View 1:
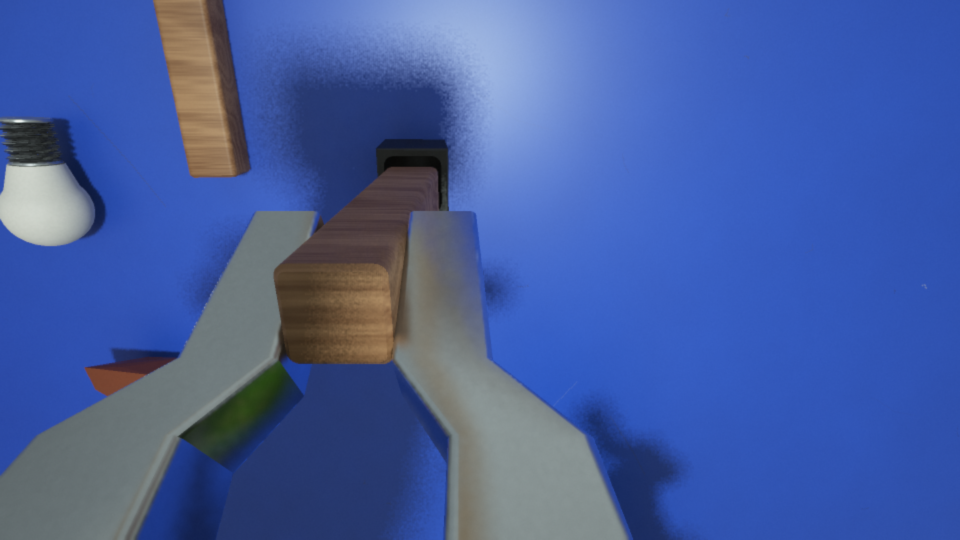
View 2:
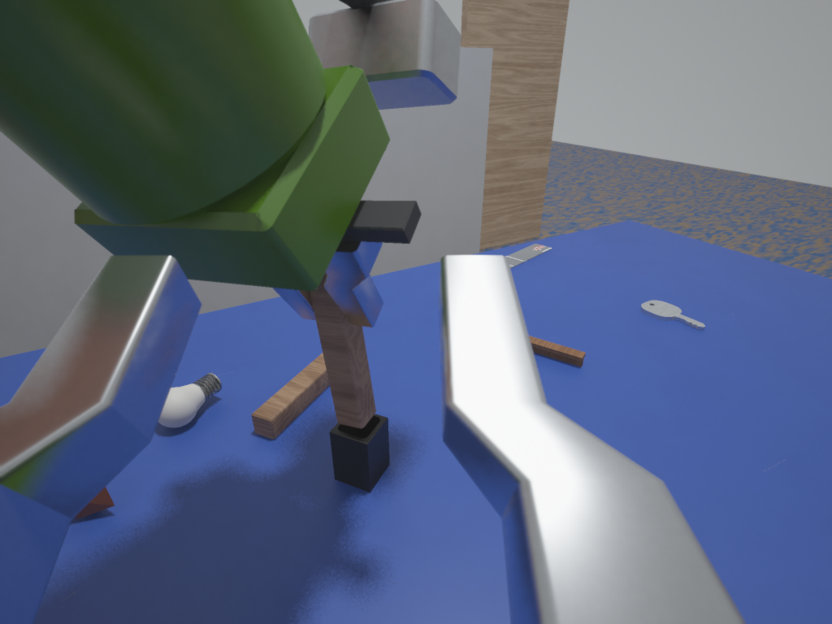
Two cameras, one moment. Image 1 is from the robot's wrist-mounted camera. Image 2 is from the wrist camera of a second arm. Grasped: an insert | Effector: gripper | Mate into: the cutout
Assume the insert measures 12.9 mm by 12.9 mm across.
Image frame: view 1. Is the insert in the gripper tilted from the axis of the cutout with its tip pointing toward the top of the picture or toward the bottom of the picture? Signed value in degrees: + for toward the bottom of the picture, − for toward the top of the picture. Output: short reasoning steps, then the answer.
Tip at (413,192)
50 mm back along its center line: (372,257)
If it were straight, that would be at (403,253)
The difference has a component of 3.9 px toward the bottom of the picture
At about 6.11 px/mm, that's 3.9 / 6.11 = 0.6 mm
Its back end leans asin(0.6 / 50) = 1° that way, so its tip points toward the top of the picture
Answer: -1
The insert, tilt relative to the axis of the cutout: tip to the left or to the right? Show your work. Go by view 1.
Tip at (413,192)
50 mm back along its center line: (372,257)
If it were straight, that would be at (403,253)
The difference has a component of 31.9 px to the left
At about 6.5 px/mm, that's 31.9 / 6.5 = 4.9 mm
Its back end leans asin(4.9 / 50) = 6° that way, so its tip points to the right
Answer: Right
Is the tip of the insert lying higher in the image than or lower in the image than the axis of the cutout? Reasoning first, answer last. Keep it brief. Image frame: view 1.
Tip at (413,192), cutout at (413,184)
Gap along the axis ≈ 4.3 mm
Pushed straight in, it lands at (413,189)
Its miss has a component of 4.6 px toward the bottom of the picture
Scale that way ≈ 3.81 px/mm
Offset = 4.6 / 3.81 = 1.2 mm
Answer: Lower
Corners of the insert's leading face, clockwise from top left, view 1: (388,169), (434,169), (436,214), (392,214)
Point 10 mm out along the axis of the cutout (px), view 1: (412,191)
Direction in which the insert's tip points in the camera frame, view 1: [0.00, -0.36, 0.93]
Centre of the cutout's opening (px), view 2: (359,424)
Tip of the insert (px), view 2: (357,417)
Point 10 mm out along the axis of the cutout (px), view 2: (357,405)
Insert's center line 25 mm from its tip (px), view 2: (347,368)
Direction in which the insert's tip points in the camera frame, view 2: [0.09, 0.89, 0.44]
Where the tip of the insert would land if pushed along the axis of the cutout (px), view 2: (357,425)
